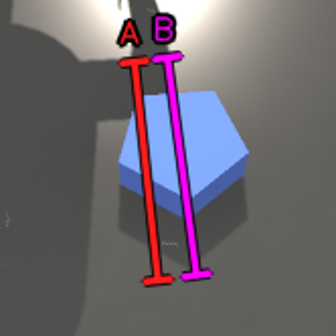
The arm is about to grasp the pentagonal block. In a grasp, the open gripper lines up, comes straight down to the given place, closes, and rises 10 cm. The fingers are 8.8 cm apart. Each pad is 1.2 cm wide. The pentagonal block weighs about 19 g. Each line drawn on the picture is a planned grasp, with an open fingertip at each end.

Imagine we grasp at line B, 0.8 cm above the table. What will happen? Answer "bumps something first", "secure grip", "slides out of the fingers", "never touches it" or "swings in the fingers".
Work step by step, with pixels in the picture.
Open fingertips: (167, 57) and (196, 275)
Way in: clear.
The fingers overlap it by 0.8 cm from their tips.
Width at the pads: 4.2 cm
Once gripped, the pads press on it head-on.
Weight: about 19 g
Center of mass: (180, 150), 0.2 cm horizontally from the middle of where it's gripped
The pads can hold that.
Answer: secure grip
